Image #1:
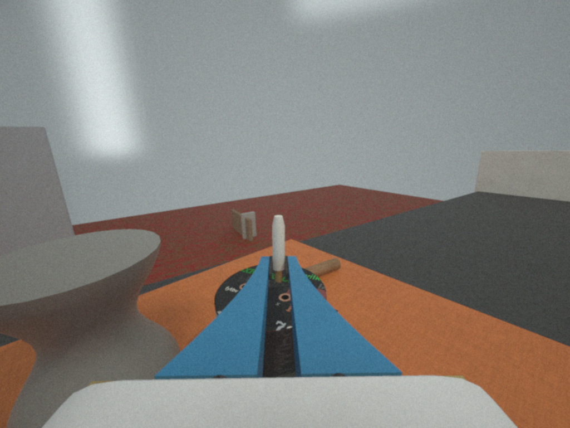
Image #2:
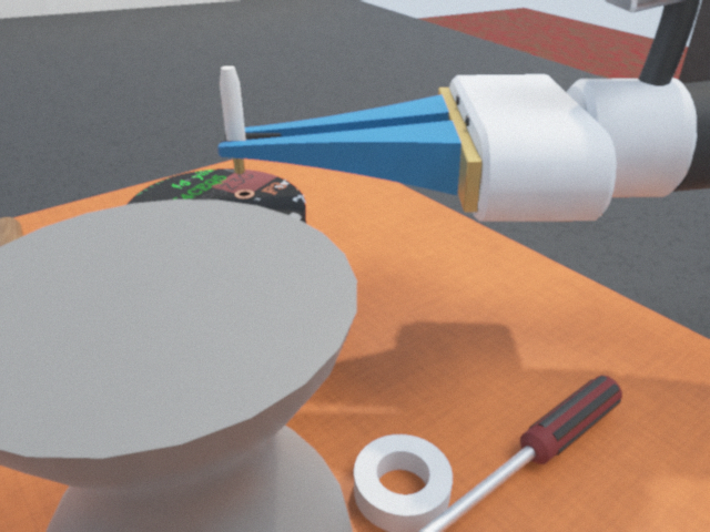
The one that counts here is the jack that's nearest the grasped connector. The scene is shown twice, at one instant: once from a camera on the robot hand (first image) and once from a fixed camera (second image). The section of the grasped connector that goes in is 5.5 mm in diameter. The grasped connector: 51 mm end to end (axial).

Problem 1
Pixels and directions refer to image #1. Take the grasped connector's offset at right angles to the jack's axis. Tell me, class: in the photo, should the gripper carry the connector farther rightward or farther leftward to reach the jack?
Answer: It should carry it farther rightward.
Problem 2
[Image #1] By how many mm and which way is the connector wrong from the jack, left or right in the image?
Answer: 4.5 mm left
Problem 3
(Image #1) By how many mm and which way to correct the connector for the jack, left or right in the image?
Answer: 4.5 mm right
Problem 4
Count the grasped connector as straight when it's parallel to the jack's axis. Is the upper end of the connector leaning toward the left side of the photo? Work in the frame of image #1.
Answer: No
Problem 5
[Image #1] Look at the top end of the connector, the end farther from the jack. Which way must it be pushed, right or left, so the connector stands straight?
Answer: Left
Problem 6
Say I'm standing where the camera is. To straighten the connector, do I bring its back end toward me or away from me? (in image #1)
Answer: Toward
